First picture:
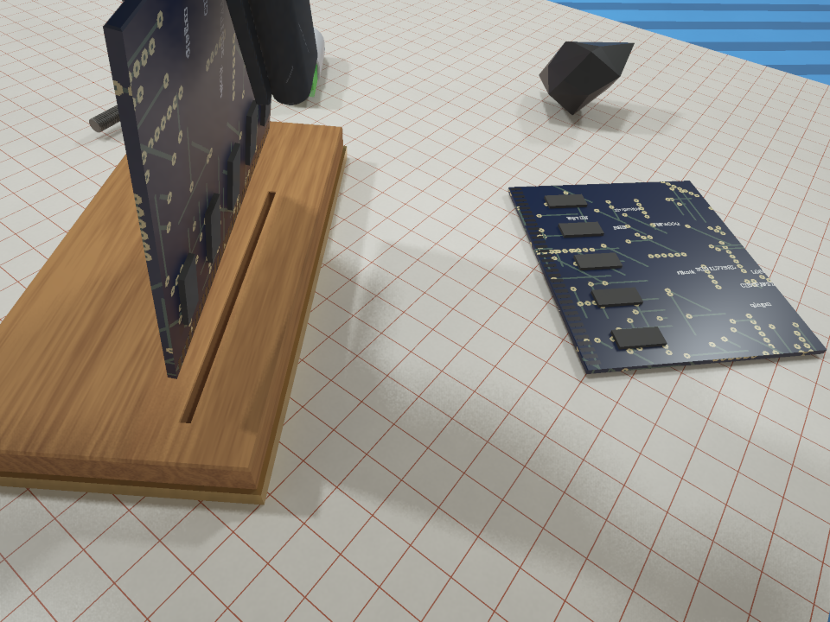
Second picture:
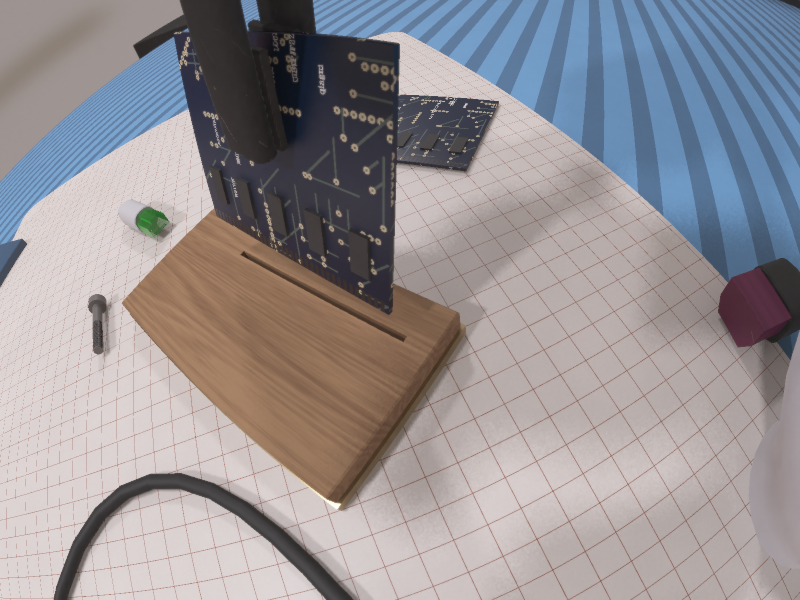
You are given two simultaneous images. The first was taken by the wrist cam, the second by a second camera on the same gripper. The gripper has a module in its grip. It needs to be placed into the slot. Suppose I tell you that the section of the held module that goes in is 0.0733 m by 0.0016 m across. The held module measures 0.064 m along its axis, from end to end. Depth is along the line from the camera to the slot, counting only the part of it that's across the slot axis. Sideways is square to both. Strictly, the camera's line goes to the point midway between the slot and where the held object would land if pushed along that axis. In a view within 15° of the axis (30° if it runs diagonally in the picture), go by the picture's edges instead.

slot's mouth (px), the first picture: [237, 284]
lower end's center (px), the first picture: [228, 230]
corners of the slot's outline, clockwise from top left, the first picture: [267, 193], [274, 194], [192, 417], [181, 416]
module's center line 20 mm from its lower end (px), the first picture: [227, 158]
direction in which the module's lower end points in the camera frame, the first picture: [-0.26, 0.57, 0.78]
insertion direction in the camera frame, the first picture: [-0.06, 0.67, 0.74]
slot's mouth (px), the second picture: [309, 288]
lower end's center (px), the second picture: [288, 256]
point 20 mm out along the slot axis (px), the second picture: [285, 246]
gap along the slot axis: 14.7 mm
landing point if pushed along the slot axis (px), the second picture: [305, 286]
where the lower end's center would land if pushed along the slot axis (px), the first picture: [239, 279]

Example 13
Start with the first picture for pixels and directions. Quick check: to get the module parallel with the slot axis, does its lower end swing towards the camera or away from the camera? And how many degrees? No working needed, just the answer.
10 degrees towards

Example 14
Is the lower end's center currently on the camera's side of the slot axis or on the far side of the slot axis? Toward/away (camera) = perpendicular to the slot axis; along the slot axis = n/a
far side

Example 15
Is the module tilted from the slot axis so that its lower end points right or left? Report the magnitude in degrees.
9 degrees left
